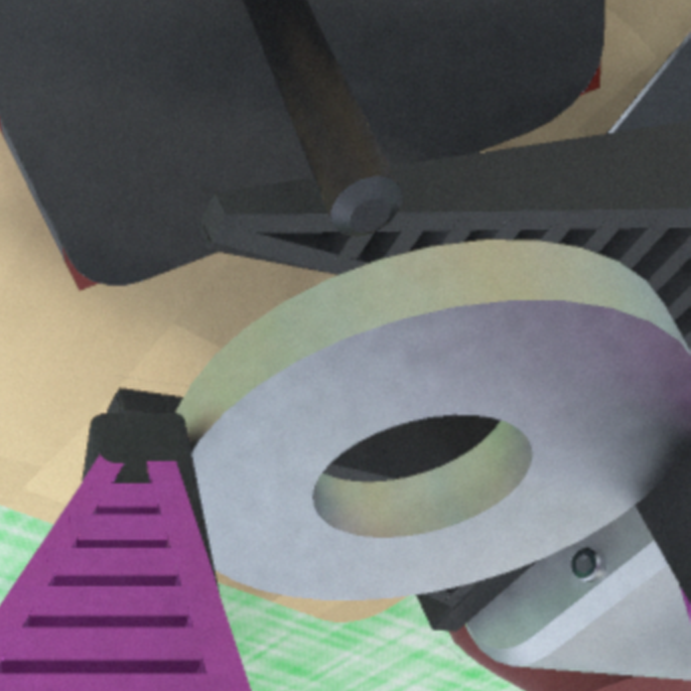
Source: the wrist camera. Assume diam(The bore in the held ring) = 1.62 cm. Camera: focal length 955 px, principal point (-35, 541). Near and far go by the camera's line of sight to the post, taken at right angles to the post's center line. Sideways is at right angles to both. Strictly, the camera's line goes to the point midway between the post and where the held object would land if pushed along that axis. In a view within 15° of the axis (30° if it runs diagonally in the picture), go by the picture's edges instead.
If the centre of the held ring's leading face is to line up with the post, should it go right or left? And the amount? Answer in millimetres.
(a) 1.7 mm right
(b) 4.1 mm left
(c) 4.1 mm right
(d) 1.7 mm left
c

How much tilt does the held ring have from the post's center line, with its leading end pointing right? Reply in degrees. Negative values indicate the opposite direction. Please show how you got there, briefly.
Leading end at (400, 423)
10 mm back along its center line: (431, 523)
If it were straight, that would be at (437, 517)
The difference has a component of 7.8 px left
At about 14.38 px/mm, that's 7.8 / 14.38 = 0.5 mm
Its rear end leans asin(0.5 / 10) = 3° that way, so its leading end points right
Final answer: 3

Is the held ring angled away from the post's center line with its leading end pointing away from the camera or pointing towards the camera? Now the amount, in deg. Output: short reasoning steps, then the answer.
If it were straight, the held ring would be seen about 50° from end-on
It's seen about 53° from end-on
Its rear end leans 53 - 50 = 3° away from the camera, so its leading end points towards the camera
Final answer: Towards, 3 degrees

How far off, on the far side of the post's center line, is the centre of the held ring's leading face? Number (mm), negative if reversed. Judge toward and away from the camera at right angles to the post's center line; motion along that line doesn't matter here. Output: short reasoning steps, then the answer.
Leading end at (400, 423), post at (370, 215)
Gap along the axis ≈ 21.7 mm
Pushed straight on, it lands at (338, 263)
Its miss has a component of 29.0 px away from the camera
Scale that way ≈ 8.17 px/mm
Offset = 29.0 / 8.17 = 3.5 mm
Final answer: 3.5

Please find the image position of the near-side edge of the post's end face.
(364, 201)

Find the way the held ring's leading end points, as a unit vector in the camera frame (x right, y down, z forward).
[0.01, -0.84, 0.55]

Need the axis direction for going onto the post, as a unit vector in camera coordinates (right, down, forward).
[0.00, -0.79, 0.61]

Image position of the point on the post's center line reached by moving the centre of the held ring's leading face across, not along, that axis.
(442, 376)
